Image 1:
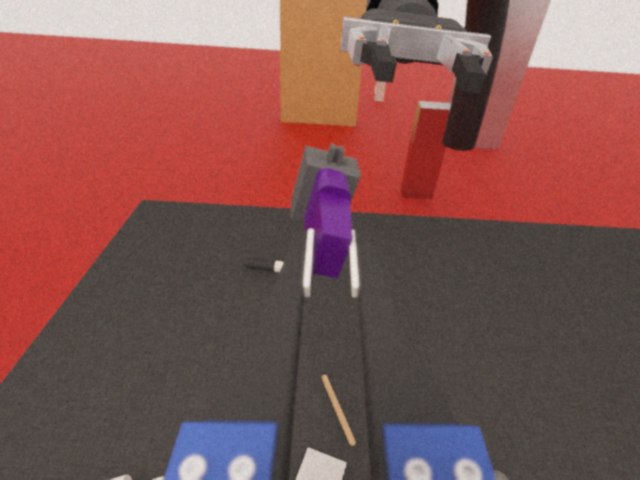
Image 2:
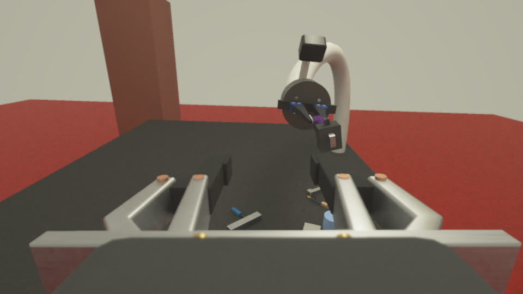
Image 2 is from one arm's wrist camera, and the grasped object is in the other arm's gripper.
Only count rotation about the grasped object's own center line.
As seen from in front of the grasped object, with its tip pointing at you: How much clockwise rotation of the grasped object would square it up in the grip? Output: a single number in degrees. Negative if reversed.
16

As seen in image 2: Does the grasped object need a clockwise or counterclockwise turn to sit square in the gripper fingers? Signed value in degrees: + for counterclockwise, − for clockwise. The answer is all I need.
-16

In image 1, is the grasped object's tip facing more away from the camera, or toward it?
away
